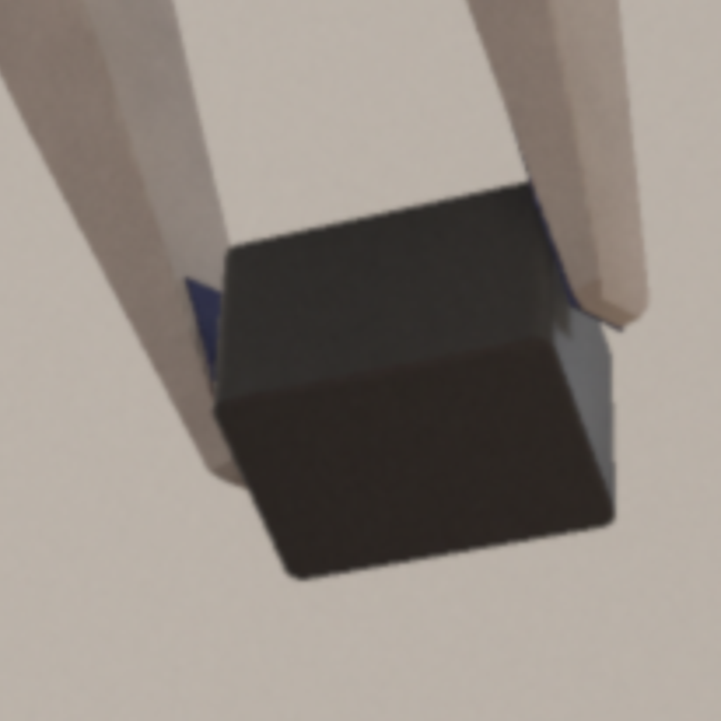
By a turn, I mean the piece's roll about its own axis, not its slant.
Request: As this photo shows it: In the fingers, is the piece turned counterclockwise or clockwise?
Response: clockwise
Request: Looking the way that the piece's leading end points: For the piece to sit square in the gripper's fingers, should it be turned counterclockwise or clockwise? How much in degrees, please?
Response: clockwise, 18°
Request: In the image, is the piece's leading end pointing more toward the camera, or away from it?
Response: toward
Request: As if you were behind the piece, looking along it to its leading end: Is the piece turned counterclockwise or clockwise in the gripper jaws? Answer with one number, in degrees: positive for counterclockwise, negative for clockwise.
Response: 18
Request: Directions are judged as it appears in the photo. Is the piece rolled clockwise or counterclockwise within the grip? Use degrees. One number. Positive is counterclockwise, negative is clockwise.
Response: -18
